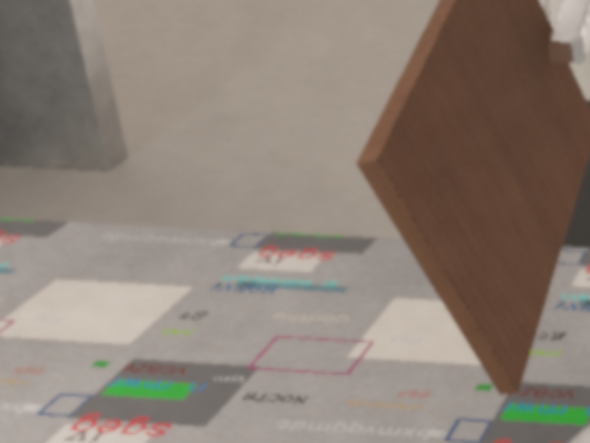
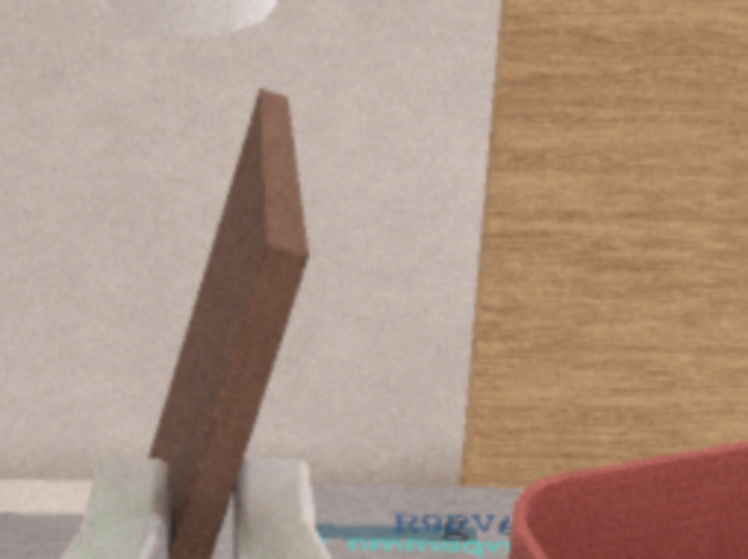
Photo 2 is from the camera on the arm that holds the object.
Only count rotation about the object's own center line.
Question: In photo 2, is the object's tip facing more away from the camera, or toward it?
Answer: Away
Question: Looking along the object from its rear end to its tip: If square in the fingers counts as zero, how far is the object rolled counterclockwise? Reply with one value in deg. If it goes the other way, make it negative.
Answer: -17
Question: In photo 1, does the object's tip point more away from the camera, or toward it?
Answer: Toward
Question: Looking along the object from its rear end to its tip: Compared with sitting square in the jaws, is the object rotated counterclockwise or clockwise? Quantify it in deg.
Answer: 17 degrees clockwise
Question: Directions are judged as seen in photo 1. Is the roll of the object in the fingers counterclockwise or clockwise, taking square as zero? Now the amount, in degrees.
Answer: 17 degrees counterclockwise
